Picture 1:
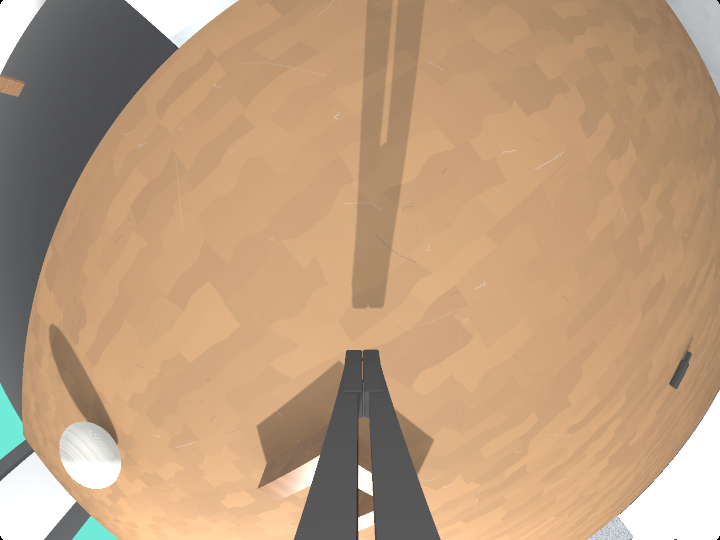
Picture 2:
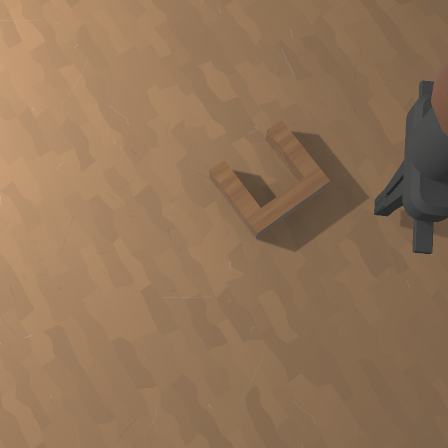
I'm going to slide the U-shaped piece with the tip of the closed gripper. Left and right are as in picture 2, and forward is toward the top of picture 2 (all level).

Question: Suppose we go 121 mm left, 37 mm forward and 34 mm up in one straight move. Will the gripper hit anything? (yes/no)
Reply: no
